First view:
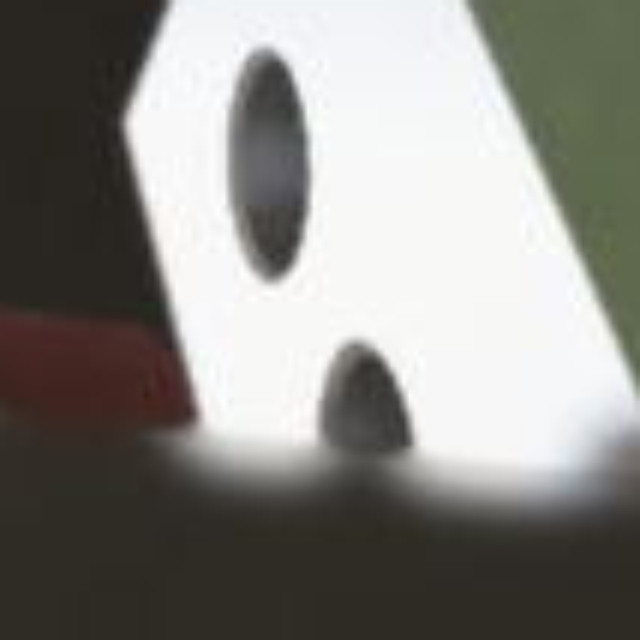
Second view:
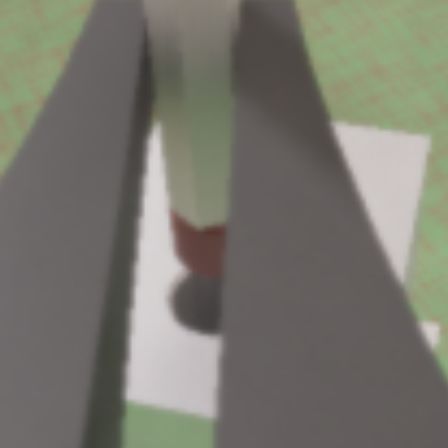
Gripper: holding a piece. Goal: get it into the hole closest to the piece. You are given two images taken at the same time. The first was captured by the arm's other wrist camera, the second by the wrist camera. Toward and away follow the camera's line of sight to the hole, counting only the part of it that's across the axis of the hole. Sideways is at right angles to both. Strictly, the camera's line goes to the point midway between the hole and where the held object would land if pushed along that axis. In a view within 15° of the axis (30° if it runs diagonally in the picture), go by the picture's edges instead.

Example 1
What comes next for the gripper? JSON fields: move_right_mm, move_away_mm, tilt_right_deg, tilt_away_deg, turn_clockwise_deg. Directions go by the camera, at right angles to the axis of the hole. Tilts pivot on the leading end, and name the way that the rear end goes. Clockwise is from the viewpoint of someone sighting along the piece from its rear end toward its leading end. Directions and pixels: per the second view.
{"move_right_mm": -0.4, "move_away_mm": -0.1, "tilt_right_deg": 0, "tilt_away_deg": 0, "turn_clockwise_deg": 0}

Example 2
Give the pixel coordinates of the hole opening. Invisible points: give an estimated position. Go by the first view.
(366,480)

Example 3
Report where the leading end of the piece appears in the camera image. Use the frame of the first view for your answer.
(169,446)

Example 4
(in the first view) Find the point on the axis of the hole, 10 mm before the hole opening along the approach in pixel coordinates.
(141,453)

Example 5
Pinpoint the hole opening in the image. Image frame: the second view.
(214,297)

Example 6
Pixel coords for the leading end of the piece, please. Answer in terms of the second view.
(214,250)

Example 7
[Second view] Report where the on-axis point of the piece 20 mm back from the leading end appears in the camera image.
(203,124)

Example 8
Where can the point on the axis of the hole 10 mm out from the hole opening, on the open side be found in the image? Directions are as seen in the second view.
(209,244)

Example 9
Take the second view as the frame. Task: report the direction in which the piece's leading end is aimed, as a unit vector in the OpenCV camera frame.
[0.00, 0.76, 0.66]

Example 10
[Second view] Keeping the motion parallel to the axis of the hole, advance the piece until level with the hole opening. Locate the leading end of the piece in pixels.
(218,296)

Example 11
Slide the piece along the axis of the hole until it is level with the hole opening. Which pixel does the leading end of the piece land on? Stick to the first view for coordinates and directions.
(368,470)

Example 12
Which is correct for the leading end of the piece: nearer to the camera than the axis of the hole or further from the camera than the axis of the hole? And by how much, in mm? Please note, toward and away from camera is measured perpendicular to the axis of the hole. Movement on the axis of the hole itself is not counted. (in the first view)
nearer, 0.2 mm
